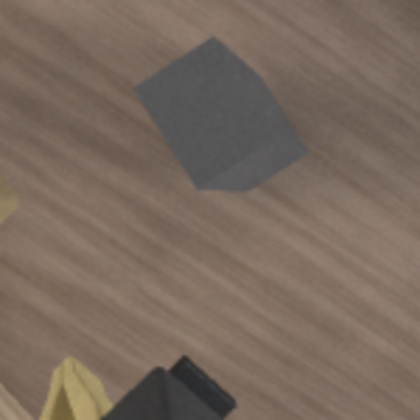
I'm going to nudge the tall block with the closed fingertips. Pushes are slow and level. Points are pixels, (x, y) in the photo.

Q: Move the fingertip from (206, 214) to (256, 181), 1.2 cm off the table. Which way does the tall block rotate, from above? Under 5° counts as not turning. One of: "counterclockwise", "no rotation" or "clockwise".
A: counterclockwise

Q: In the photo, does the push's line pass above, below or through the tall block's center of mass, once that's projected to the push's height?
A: Below it

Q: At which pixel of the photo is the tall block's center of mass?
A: (233, 124)
